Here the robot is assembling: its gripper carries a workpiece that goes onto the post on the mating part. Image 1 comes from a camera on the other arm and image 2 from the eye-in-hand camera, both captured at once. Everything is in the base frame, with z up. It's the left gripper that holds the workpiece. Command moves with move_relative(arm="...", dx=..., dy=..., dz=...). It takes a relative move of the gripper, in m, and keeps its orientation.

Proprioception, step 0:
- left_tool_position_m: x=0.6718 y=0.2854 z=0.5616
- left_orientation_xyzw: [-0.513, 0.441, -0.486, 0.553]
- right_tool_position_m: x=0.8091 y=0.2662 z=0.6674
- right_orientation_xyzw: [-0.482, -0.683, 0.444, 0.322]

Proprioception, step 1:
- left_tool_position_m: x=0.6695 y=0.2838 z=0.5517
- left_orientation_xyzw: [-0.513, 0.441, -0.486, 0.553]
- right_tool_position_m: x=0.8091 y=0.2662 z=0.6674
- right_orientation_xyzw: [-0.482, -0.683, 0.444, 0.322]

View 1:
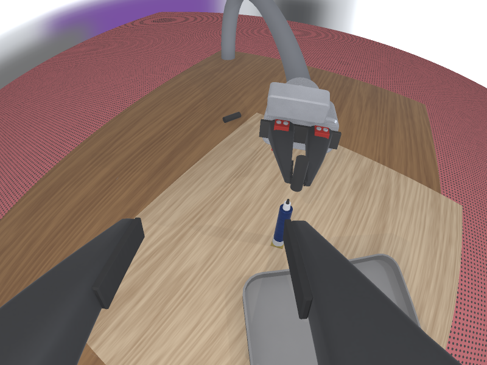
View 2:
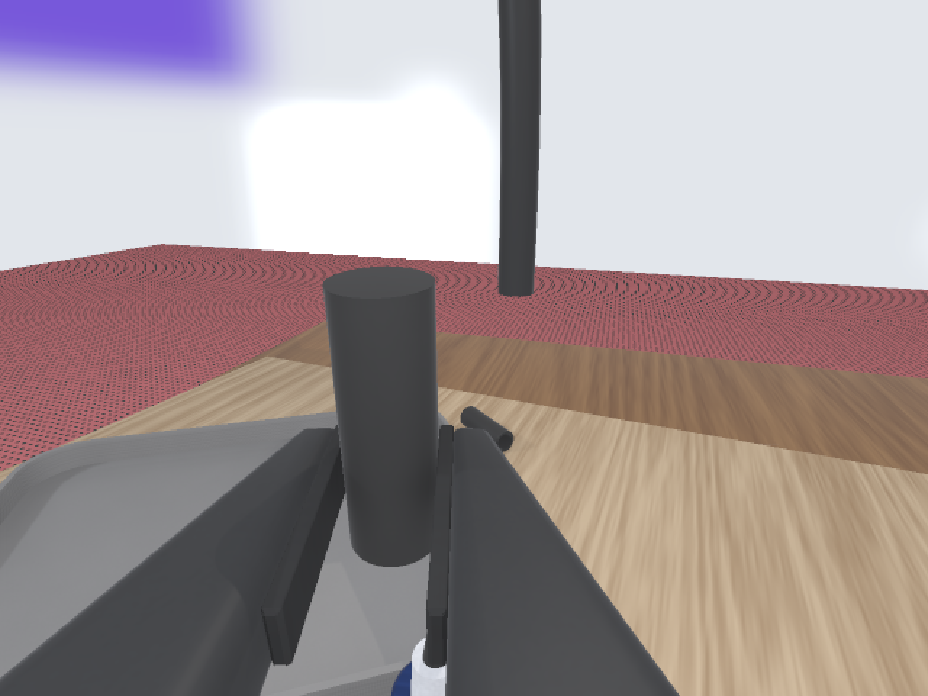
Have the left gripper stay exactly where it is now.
move_relative(arm="left", dx=0.0000, dy=0.0000, dz=0.0000)
